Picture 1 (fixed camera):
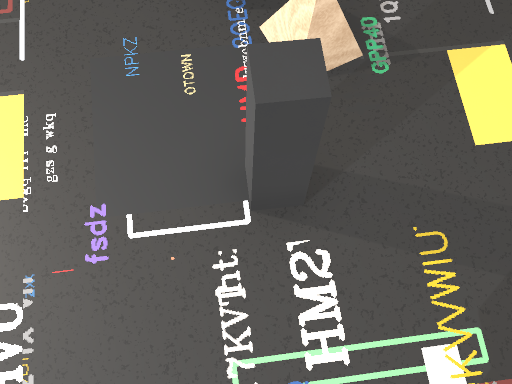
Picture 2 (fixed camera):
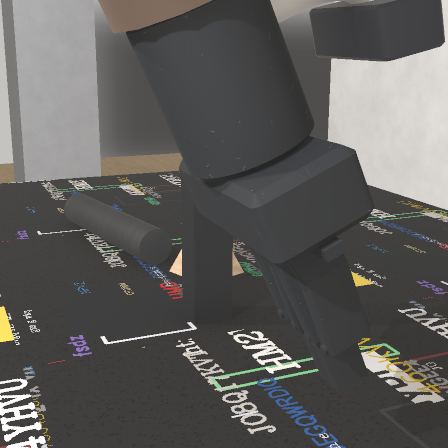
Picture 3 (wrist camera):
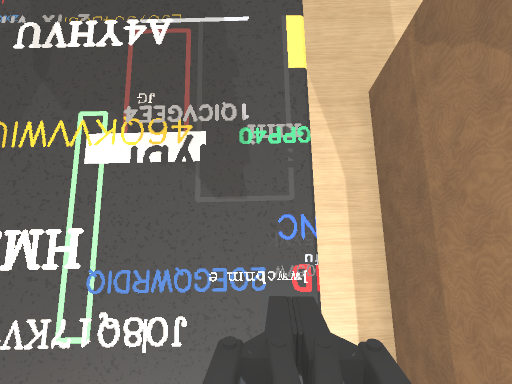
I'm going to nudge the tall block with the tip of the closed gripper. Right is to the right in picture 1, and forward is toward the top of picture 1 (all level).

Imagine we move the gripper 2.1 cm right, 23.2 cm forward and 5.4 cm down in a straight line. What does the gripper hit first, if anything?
The tall block
